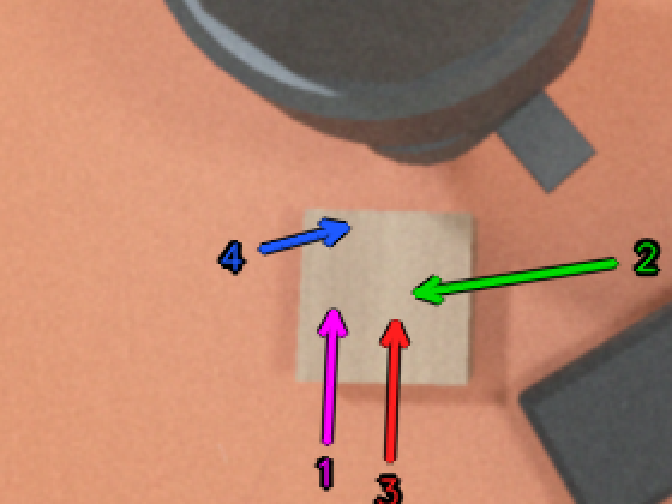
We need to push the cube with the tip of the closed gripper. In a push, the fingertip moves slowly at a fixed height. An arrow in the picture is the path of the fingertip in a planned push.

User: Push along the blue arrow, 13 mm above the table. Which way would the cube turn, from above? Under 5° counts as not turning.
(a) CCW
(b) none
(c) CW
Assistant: c
